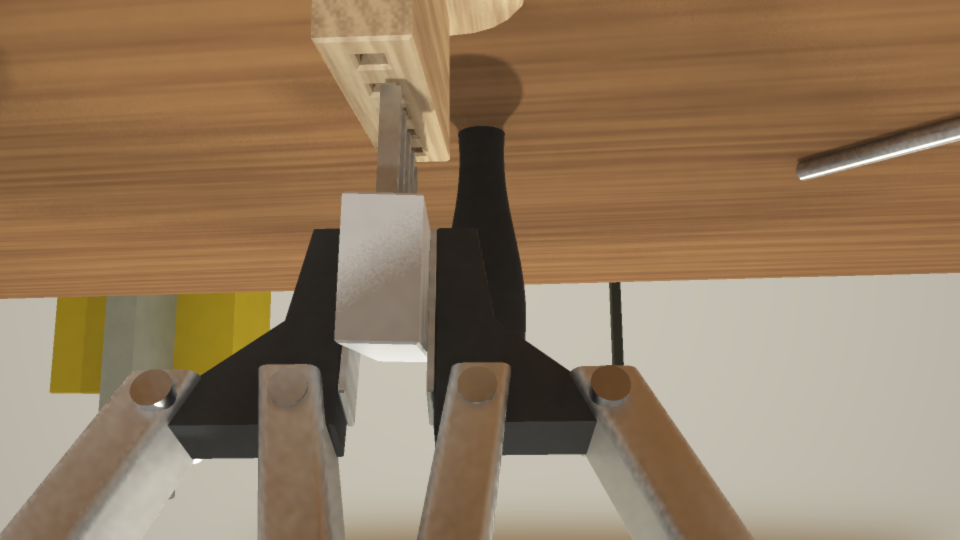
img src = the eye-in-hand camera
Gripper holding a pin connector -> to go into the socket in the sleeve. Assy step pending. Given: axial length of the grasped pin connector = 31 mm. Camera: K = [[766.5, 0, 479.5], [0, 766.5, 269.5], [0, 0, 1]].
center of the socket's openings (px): (394, 113)
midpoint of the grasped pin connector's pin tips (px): (402, 134)
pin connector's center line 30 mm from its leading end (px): (393, 350)
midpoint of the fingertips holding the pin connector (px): (397, 250)
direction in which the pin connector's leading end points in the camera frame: [0.02, -0.99, 0.17]
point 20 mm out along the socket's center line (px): (393, 261)
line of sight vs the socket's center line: 69°
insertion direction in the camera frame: [-0.01, -0.99, 0.17]
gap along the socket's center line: 1.2 mm
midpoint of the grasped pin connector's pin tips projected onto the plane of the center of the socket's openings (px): (402, 126)

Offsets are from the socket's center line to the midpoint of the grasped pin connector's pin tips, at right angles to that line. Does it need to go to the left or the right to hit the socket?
left

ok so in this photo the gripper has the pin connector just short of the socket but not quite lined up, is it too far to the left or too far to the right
too far to the right

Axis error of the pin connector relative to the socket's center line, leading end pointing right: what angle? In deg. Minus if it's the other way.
2

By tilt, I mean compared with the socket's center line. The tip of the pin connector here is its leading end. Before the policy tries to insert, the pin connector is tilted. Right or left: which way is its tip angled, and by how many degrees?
Right, 2 degrees

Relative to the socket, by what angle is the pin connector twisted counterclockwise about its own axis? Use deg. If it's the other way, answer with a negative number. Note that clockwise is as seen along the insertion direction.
-4

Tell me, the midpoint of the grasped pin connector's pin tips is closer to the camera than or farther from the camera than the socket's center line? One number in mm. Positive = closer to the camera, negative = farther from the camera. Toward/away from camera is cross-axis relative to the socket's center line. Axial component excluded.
-4.7

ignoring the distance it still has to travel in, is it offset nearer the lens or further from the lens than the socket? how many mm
further from the lens, 4.7 mm
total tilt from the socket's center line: 2°
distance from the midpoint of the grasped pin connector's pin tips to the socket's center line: 4.9 mm
